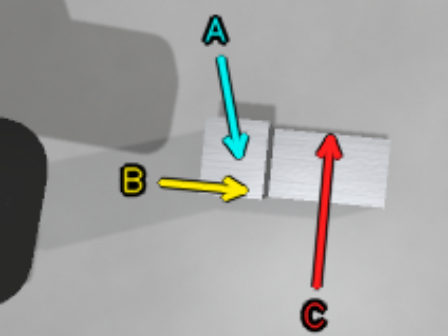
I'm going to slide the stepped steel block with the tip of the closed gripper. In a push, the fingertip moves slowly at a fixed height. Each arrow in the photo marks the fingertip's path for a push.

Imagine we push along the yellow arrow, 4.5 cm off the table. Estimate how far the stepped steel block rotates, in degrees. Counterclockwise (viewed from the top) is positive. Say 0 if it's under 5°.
17
